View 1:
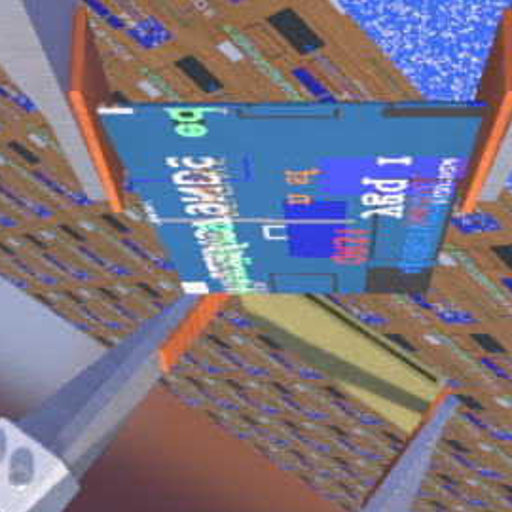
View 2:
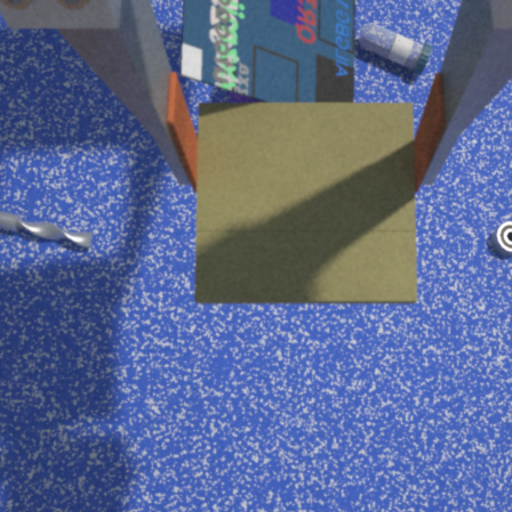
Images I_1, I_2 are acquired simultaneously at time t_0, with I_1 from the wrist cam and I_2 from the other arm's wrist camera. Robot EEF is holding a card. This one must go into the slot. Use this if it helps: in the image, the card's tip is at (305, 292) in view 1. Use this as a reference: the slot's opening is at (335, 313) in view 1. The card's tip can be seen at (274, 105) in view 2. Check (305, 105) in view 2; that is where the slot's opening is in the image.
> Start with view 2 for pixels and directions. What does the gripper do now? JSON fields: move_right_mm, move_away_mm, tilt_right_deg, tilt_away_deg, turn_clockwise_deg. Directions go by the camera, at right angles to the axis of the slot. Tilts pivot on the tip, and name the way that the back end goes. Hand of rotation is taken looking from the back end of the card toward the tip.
{"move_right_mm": 8.4, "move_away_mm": -0.3, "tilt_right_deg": -1, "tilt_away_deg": 2, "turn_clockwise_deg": 34}
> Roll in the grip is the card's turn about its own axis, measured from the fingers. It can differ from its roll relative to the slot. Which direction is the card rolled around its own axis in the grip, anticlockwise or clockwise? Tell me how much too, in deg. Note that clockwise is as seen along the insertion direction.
Clockwise, 0.9°
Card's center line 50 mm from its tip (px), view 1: (297, 205)
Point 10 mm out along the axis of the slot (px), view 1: (335, 298)
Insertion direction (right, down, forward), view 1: [0.07, 0.16, 0.98]
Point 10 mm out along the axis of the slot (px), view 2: (305, 70)
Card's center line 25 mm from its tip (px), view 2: (277, 17)
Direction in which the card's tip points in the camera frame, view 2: [-0.02, 1.00, -0.09]
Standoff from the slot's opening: 0 mm
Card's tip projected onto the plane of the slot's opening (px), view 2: (274, 105)
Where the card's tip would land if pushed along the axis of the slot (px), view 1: (305, 292)
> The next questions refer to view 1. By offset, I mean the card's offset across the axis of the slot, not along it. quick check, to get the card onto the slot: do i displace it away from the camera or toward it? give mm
toward the camera, 5 mm
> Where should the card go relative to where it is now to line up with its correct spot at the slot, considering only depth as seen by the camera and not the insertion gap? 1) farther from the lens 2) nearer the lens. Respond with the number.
2
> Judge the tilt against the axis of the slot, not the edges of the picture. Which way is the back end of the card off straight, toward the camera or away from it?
Toward the camera, by 1.9°.
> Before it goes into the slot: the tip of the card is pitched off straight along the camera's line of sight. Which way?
Away from the lens
